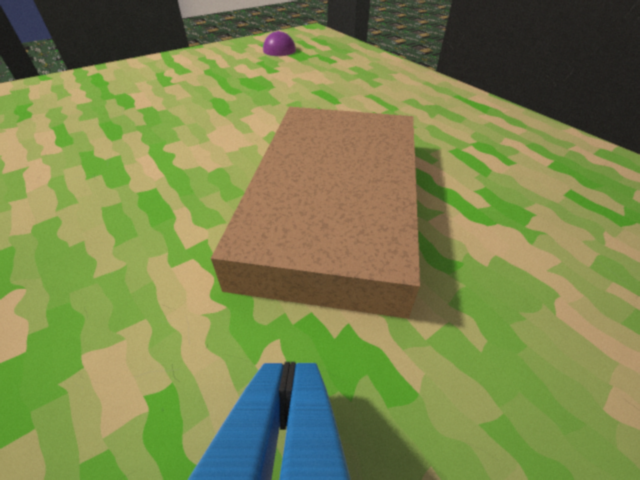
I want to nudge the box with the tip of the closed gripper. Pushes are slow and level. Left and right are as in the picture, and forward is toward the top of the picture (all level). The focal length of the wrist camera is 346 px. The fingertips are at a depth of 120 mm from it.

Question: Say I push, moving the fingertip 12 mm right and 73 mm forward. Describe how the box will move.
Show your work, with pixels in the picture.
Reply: The push goes from (290, 378) to (323, 231).
In the picture, it goes mostly up.
The center of mass is at (335, 188).
The push's line passes through the center of mass.
Pushing up, through the center of mass, slides it with almost no turn.
Answer: It slides along with almost no turn.

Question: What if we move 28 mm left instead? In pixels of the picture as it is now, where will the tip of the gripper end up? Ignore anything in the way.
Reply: (209, 378)

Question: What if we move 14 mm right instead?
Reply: (332, 378)

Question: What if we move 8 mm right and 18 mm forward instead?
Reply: (312, 331)

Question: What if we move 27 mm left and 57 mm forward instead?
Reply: (239, 255)

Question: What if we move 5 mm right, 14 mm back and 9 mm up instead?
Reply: (303, 413)

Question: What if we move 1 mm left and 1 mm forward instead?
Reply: (287, 375)
